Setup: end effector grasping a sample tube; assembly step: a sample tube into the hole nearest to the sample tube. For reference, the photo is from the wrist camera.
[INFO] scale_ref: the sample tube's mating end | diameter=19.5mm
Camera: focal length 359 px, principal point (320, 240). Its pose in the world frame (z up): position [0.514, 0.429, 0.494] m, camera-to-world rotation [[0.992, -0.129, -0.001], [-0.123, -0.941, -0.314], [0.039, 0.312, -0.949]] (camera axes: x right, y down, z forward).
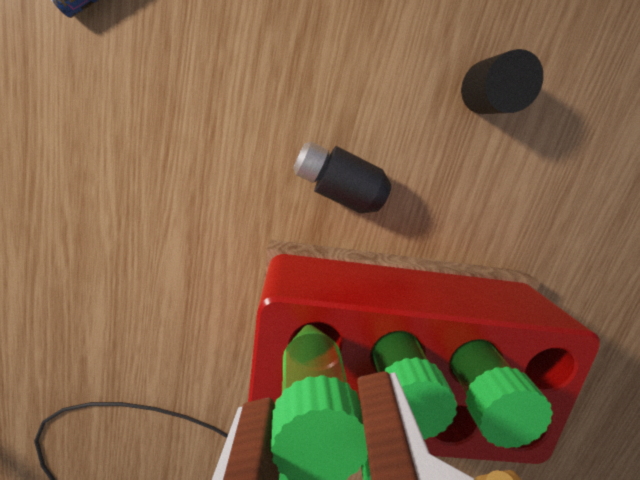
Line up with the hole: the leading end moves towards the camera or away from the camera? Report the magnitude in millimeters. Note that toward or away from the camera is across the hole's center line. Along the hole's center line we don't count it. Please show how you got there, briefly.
Leading end at (309, 330), hole at (316, 346)
Gap along the axis ≈ 2.1 mm
Pushed straight in, it lands at (309, 327)
Its miss has a component of 19.6 px towards the camera
Scale that way ≈ 2.19 px/mm
Offset = 19.6 / 2.19 = 8.9 mm
Answer: 8.9 mm away

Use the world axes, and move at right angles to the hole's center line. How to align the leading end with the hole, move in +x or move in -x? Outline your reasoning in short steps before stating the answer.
Move right ≈ 2.7 mm, along [1.00, -0.10, 0.00]
Move away from the camera ≈ 9.0 mm, along [-0.10, -1.00, 0.00]
x: 2.7 × 1.0 + 9.0 × -0.1 = 1.8 mm
Answer: +x

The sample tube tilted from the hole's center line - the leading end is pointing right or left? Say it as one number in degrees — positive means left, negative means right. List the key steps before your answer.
Leading end at (309, 330)
50 mm back along its center line: (320, 437)
If it were straight, that would be at (311, 439)
The difference has a component of 9.4 px right
At about 3.96 px/mm, that's 9.4 / 3.96 = 2.4 mm
Its back end leans asin(2.4 / 50) = 3° that way, so its leading end points left
Answer: 3

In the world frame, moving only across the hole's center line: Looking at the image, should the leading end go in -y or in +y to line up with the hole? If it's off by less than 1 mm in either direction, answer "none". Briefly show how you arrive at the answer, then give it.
Move right ≈ 2.7 mm, along [1.00, -0.10, 0.00]
Move away from the camera ≈ 9.0 mm, along [-0.10, -1.00, 0.00]
y: 2.7 × -0.1 + 9.0 × -1.0 = -9.3 mm
Answer: -y

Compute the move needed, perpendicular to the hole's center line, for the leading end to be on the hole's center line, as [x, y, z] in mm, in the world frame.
[1.8, -9.2, 0.0]

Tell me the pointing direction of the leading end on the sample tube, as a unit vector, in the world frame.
[-0.05, -0.01, -1.00]
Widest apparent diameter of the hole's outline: 53 px
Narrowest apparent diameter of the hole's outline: 45 px
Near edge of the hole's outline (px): (315, 323)
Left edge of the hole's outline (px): (290, 348)
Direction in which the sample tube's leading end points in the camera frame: [-0.09, -0.30, 0.95]
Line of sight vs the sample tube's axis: 32°
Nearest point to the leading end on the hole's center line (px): (316, 350)
